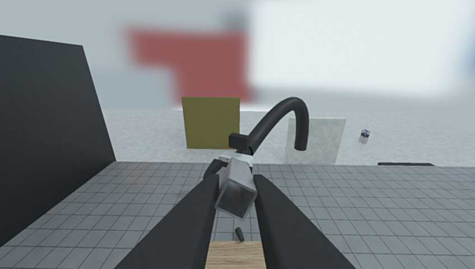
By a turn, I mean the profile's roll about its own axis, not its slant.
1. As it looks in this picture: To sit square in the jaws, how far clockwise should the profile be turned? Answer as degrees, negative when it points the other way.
-26

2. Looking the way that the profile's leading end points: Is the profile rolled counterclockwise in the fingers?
No
